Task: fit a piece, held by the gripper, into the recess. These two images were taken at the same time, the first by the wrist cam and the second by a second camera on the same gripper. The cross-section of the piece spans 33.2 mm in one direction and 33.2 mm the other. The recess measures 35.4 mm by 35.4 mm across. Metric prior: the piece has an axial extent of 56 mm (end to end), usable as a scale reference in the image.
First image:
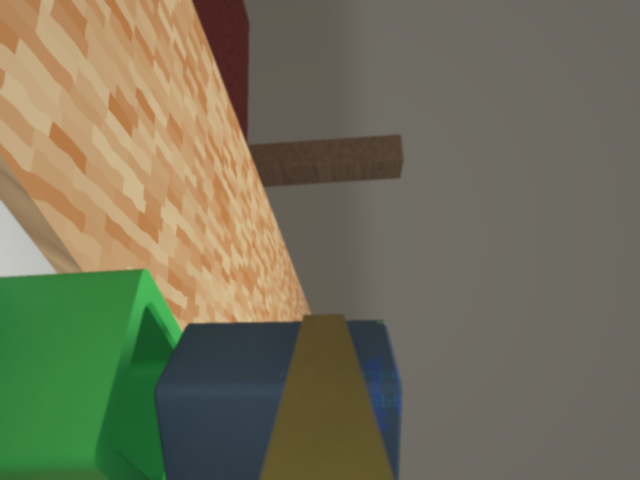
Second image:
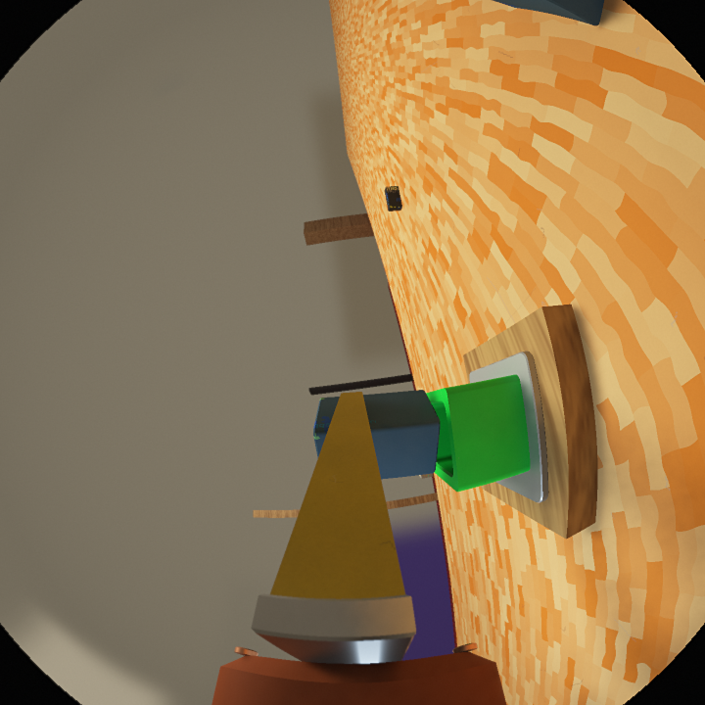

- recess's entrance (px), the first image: (156, 396)
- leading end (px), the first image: (178, 405)
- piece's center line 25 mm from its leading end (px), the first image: (274, 404)
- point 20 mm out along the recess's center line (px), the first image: (233, 392)
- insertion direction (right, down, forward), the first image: [-1.00, 0.06, 0.05]
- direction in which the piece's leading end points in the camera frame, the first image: [-1.00, 0.02, 0.00]
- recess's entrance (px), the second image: (439, 437)
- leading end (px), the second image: (430, 430)
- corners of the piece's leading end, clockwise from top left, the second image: (424, 389), (440, 421), (435, 472), (422, 436)
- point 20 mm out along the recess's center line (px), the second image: (401, 443)
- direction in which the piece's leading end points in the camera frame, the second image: [1.00, -0.08, -0.02]
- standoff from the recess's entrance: 4.6 mm
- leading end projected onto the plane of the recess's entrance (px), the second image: (438, 428)
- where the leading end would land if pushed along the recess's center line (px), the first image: (161, 406)
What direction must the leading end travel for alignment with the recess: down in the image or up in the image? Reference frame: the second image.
down
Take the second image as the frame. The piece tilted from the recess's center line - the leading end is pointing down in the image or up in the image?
down
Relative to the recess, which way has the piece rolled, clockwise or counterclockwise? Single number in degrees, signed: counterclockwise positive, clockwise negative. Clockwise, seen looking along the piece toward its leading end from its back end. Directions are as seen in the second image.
-31
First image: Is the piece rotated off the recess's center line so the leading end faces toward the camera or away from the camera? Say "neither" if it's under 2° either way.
toward
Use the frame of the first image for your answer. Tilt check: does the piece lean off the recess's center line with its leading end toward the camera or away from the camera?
toward
